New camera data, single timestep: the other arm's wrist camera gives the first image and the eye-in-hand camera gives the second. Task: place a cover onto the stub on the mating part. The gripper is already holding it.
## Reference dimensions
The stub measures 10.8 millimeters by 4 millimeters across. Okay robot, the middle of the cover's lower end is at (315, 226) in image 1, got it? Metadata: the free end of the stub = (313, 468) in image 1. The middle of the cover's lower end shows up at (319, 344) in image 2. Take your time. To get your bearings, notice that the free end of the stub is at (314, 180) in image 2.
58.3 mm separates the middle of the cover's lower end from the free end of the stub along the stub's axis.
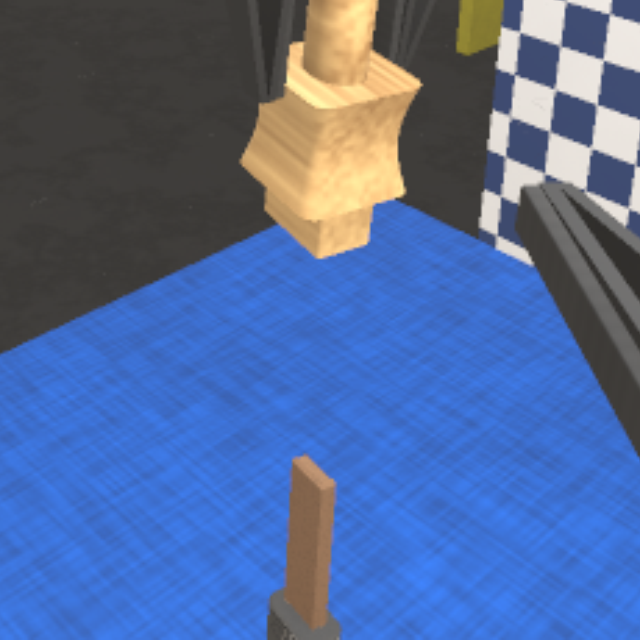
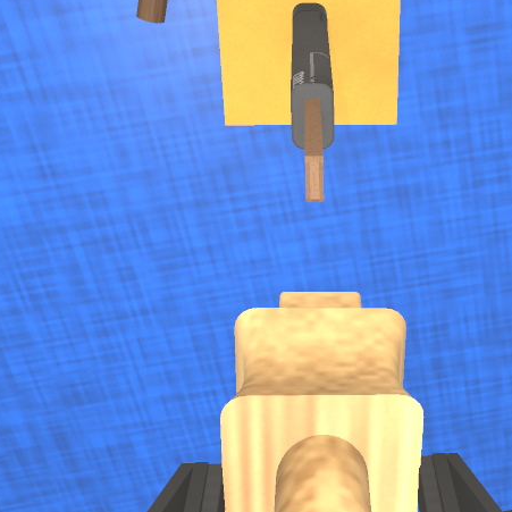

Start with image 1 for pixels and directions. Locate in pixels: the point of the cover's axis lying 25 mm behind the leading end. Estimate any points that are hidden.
(328, 121)

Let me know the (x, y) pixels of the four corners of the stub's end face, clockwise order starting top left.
(292, 457), (306, 451), (335, 480), (321, 486)

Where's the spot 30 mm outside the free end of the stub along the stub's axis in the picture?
(321, 353)

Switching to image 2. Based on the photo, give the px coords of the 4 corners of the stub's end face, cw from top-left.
(305, 158), (322, 158), (323, 202), (306, 202)

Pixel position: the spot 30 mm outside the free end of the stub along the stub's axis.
(316, 243)

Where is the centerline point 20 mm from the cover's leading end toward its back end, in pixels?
(320, 410)

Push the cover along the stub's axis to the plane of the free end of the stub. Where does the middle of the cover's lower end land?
(315, 199)

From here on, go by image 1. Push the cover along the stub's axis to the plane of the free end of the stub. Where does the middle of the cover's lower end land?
(301, 456)

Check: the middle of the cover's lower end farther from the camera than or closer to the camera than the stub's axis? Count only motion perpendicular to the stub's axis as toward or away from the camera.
farther

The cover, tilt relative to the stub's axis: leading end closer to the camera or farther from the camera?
farther

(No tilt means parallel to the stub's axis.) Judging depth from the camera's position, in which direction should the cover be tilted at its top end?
Away from the camera's position

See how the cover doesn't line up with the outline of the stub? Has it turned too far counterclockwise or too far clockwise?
clockwise

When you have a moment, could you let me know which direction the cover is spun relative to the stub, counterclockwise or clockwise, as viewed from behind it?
Clockwise

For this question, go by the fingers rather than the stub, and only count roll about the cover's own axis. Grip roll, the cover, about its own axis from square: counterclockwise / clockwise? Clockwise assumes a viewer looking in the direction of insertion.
clockwise

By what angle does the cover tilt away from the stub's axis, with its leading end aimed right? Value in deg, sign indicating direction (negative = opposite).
-3

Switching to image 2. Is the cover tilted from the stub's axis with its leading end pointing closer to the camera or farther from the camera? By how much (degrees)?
4° farther

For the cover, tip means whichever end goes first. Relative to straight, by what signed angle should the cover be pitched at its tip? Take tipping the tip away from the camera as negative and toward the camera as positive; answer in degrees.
+4°
